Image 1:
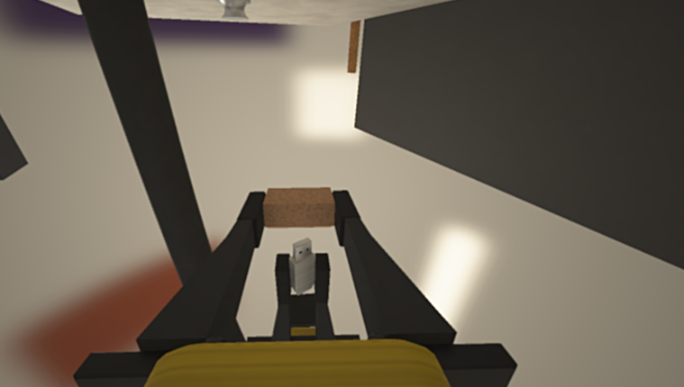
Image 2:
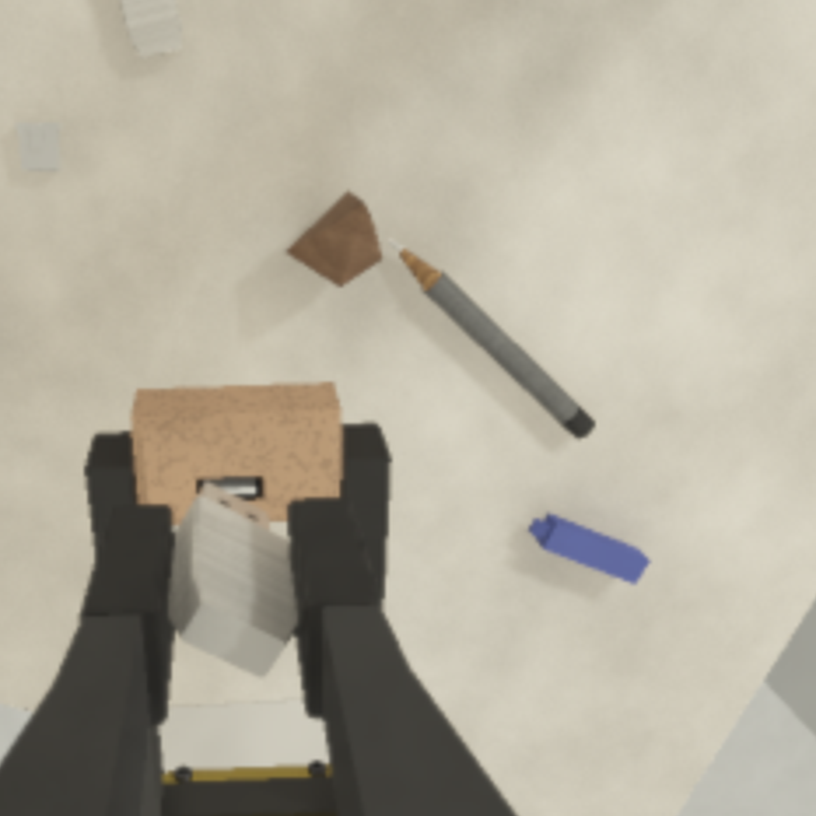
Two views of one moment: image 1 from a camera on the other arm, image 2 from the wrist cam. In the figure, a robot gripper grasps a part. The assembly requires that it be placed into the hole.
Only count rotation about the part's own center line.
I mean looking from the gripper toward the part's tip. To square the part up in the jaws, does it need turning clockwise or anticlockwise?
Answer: Anticlockwise
